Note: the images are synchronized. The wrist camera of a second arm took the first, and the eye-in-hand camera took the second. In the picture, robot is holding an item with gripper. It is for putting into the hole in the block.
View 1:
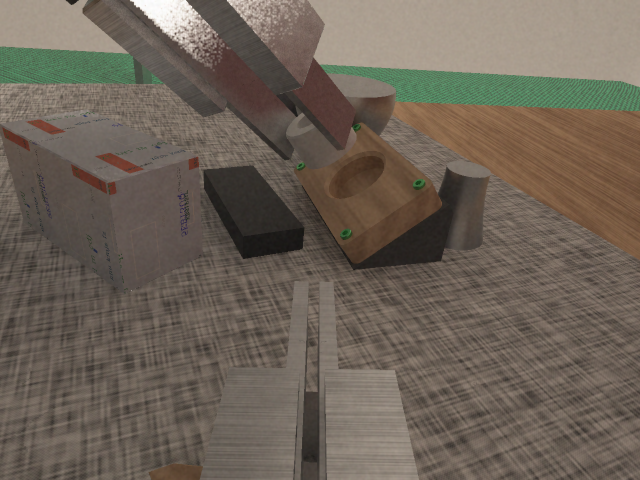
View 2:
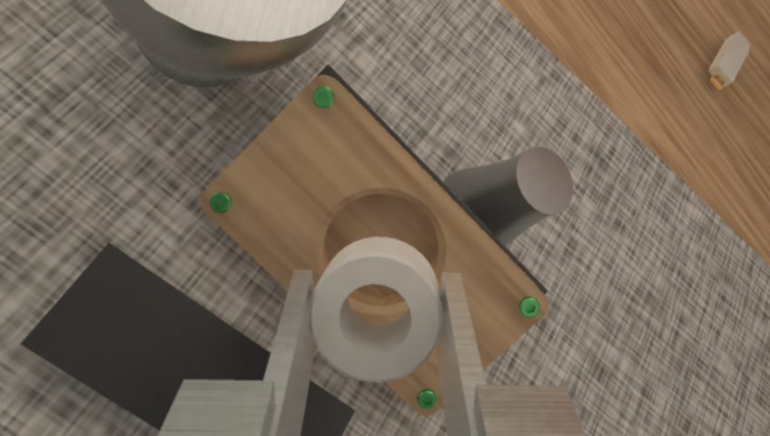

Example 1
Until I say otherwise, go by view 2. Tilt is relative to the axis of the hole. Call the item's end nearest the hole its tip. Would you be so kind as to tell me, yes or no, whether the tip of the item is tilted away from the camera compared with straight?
Yes
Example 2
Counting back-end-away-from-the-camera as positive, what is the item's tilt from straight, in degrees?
-3 degrees
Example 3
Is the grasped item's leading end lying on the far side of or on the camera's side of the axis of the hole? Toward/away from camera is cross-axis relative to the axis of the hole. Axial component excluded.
far side
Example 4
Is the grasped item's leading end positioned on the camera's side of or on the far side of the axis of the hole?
far side
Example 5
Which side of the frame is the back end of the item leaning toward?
Left
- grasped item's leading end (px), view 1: x=330, y=149
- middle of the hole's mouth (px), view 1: x=354, y=174
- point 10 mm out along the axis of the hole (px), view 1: x=345, y=160
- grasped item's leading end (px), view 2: x=379, y=295
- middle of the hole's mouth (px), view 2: x=380, y=252
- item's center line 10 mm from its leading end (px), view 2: x=377, y=306
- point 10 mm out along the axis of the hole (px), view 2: x=380, y=261
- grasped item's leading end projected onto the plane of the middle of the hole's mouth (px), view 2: x=379, y=270
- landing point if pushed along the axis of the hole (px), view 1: x=350, y=181
